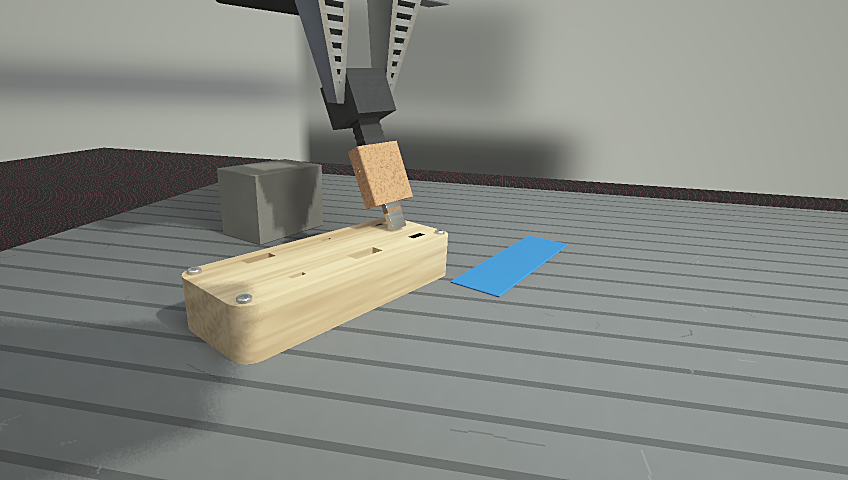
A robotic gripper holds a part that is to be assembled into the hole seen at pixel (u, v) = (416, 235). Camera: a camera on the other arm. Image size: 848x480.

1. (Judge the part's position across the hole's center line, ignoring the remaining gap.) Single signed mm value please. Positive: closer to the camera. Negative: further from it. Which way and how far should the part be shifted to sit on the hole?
8
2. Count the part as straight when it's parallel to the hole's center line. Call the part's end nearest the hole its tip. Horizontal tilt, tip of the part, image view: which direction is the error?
Right
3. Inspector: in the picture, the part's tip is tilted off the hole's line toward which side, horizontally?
Right
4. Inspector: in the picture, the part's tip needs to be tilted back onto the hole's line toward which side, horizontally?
Left
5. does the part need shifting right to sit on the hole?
yes
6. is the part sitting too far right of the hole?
no
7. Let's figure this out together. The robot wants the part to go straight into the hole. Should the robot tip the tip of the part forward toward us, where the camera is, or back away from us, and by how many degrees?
Back away from us, 16 degrees.
